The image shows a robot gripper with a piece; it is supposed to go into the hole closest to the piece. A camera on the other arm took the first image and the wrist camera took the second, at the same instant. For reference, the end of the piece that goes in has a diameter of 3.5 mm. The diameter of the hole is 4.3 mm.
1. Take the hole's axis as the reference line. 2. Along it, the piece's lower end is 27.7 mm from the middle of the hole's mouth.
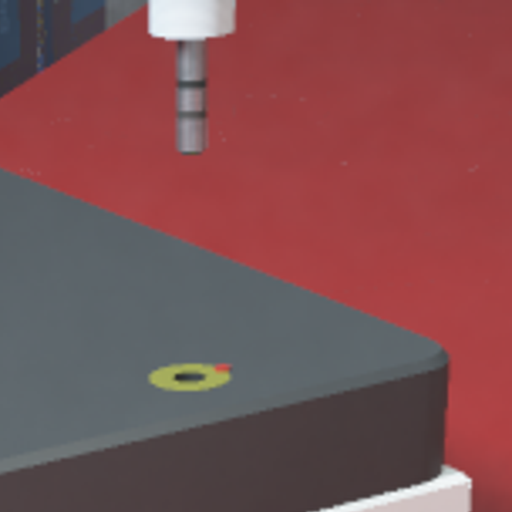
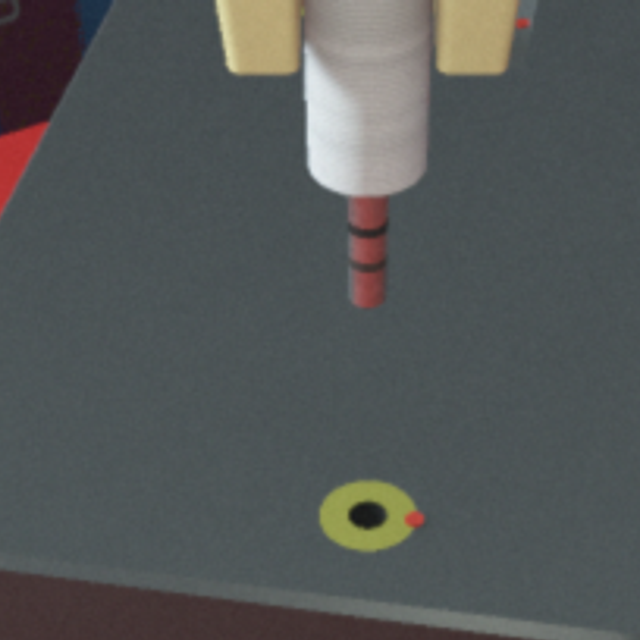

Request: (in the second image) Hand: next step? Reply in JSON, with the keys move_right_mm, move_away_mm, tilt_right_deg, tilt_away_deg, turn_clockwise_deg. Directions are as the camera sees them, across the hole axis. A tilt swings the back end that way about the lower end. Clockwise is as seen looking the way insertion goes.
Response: {"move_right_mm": 0.0, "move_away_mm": 0.2, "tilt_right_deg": 0, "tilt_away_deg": 0, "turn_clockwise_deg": 0}
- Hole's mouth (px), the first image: (189, 377)
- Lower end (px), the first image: (191, 153)
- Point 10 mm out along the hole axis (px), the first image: (189, 298)
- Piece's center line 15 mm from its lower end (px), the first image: (192, 21)
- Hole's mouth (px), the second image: (368, 515)
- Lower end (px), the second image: (367, 300)
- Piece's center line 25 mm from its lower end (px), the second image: (367, 35)
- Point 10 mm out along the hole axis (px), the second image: (367, 444)
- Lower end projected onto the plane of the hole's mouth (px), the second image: (368, 517)
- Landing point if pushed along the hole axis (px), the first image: (191, 377)
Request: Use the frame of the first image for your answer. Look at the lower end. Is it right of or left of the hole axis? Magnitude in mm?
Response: 0 mm
